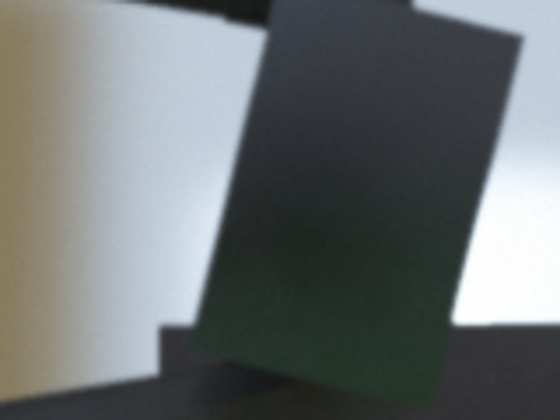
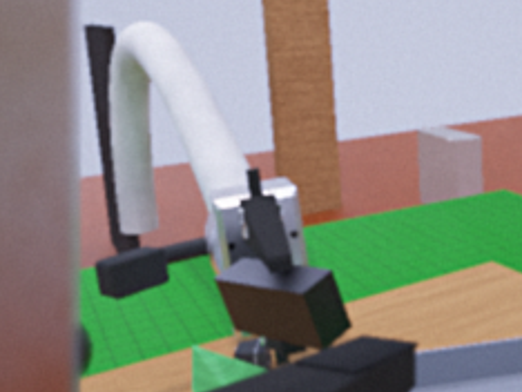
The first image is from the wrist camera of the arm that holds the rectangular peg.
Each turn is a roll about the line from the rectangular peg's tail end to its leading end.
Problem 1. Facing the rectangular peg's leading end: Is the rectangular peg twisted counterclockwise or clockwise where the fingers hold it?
counterclockwise

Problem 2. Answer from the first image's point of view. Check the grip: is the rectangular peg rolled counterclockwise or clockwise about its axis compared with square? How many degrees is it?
14° clockwise

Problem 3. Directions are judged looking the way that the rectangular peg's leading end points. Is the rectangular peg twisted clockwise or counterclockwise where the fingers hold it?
clockwise

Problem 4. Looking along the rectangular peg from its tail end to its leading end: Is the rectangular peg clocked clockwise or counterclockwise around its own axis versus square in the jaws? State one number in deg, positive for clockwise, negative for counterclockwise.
14
